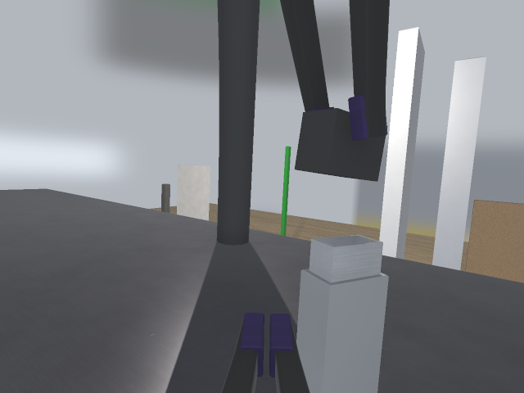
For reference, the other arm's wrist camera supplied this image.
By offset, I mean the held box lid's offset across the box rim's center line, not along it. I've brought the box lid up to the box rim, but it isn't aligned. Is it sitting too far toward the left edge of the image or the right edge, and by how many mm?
The left edge, 7.9 mm
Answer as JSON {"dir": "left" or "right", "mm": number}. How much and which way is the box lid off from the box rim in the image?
{"dir": "left", "mm": 7.9}
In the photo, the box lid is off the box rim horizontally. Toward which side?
The left side
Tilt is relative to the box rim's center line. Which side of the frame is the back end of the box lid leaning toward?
Right
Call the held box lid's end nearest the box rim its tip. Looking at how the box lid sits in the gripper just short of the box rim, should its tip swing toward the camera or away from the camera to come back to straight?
Its tip should swing 2° away from the camera.
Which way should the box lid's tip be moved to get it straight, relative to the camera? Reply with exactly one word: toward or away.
away
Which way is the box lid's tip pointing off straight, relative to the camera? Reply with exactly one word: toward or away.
toward
